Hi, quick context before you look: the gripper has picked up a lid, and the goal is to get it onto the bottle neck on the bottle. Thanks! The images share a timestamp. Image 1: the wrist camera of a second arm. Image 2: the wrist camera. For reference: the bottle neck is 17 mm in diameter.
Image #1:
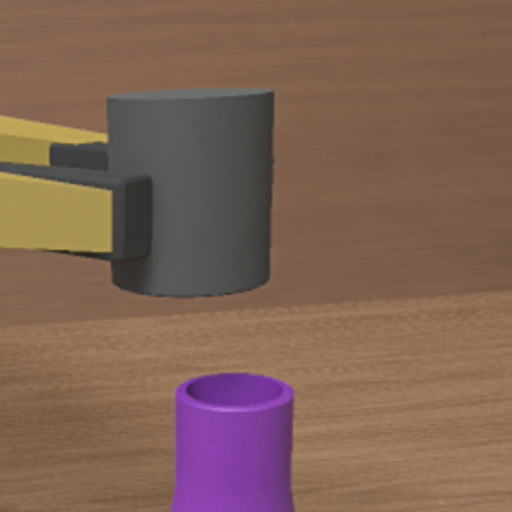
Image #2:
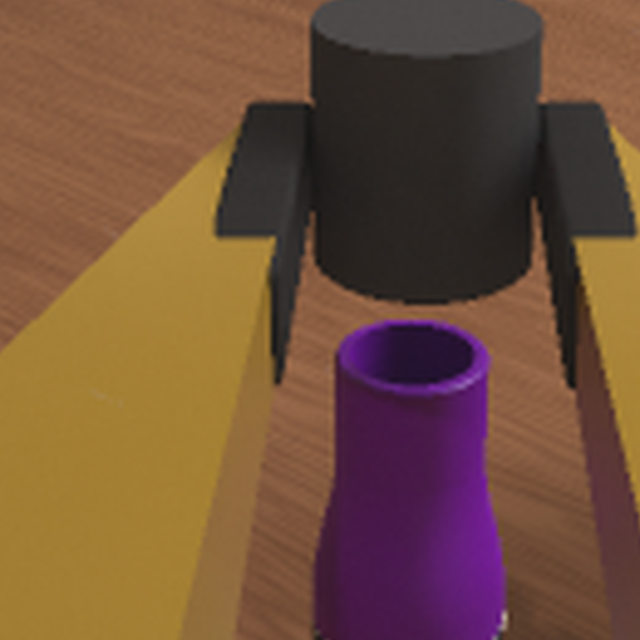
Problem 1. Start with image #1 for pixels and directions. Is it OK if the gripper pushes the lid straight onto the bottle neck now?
No. Shift the lid 6 mm to the right and 3 mm nearer to the camera. Then slide it straight on.
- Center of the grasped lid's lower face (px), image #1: (189, 279)
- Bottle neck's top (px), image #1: (234, 389)
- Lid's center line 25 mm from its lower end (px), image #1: (189, 96)
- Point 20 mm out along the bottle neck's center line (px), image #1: (235, 252)
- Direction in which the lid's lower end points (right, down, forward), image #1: [0.04, 0.94, 0.35]
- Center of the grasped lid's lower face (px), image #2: (422, 255)
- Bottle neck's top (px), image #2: (412, 353)
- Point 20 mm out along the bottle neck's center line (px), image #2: (415, 187)
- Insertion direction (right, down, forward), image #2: [0.00, 0.93, 0.37]
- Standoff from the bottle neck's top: 15 mm
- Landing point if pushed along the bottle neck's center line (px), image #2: (419, 386)
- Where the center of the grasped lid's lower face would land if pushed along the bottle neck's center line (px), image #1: (190, 382)
